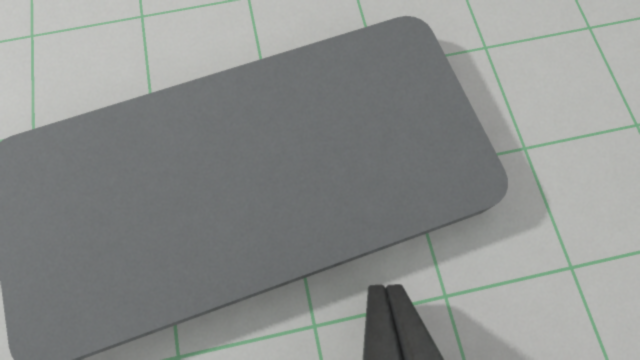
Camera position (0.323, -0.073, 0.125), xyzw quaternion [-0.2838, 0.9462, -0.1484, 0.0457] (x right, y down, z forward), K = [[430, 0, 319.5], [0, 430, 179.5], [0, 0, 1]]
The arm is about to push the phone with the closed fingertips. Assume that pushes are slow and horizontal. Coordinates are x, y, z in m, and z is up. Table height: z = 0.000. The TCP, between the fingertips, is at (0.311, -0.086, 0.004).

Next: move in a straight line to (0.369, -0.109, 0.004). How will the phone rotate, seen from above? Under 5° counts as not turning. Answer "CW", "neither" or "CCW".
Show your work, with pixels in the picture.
The push goes from (383, 301) to (258, 128).
In the picture, it goes mostly up.
The center of mass is at (247, 174).
The push's line passes right of the center of mass.
Pushing up, right of the center of mass, turns it counterclockwise.
Answer: CCW
